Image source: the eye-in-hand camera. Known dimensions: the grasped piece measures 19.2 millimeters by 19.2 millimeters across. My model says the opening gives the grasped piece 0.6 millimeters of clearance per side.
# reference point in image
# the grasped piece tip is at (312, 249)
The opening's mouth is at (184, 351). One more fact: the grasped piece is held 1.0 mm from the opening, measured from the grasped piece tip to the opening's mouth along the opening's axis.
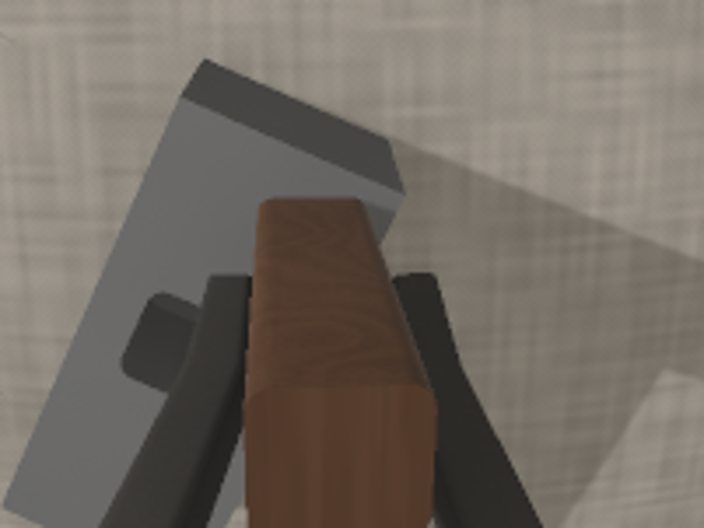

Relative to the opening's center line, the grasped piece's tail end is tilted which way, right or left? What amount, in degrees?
1 deg right
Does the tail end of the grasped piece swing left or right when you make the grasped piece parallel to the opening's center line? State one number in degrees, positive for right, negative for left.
-1
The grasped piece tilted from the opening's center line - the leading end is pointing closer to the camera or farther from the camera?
Farther
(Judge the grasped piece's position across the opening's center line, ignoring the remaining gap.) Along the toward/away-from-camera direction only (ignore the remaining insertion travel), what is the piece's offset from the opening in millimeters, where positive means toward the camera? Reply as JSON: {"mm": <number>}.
{"mm": 25}
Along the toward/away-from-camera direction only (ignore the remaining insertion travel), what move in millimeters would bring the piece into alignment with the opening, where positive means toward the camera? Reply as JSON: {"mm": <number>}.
{"mm": -25}
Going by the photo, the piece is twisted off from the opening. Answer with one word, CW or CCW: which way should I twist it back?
CW
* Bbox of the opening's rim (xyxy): [114, 286, 256, 413]
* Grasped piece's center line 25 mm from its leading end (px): (318, 298)
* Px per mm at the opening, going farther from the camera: 4.6
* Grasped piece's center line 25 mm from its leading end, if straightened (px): (312, 308)
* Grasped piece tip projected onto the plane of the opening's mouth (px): (312, 247)
